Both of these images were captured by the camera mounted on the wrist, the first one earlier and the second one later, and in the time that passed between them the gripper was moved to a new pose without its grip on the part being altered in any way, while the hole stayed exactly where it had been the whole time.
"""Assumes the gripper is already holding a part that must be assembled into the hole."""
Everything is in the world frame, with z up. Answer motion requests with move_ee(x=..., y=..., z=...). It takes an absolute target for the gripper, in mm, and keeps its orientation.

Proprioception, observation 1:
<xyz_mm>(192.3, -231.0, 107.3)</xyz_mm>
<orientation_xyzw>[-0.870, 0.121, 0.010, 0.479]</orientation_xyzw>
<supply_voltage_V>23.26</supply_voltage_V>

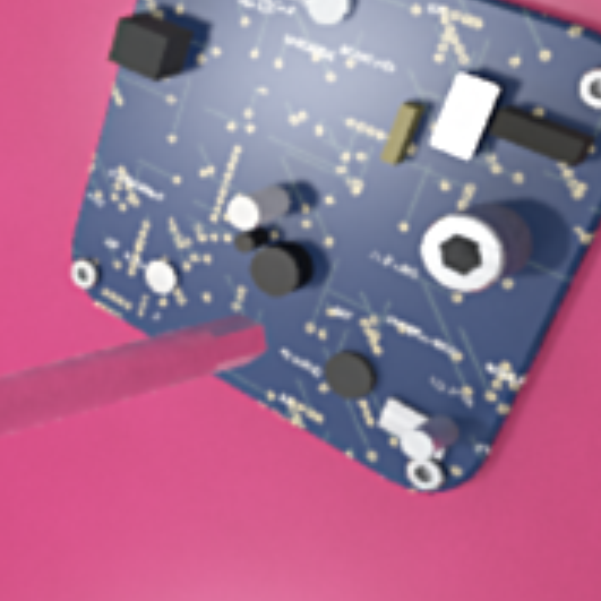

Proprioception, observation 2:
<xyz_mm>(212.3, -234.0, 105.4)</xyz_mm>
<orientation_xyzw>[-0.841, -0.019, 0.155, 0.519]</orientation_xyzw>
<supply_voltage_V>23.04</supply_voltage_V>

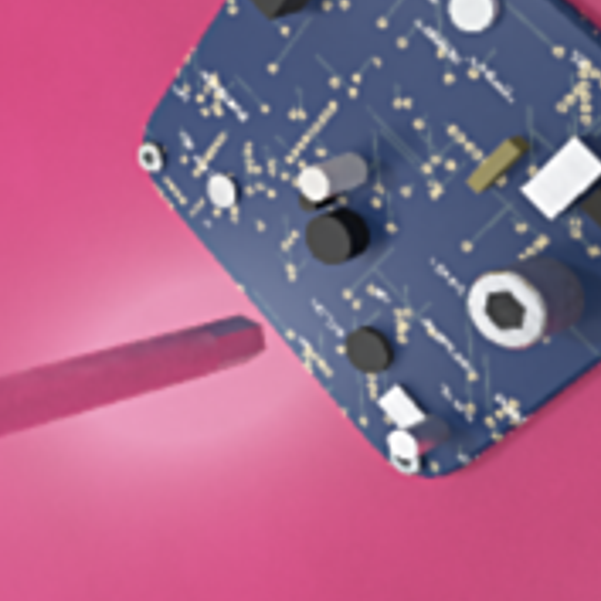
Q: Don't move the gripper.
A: move_ee(x=212.3, y=-234.0, z=105.4)
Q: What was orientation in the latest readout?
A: [-0.841, -0.019, 0.155, 0.519]
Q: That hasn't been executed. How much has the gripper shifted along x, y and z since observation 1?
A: (20.0, -3.0, -1.9)
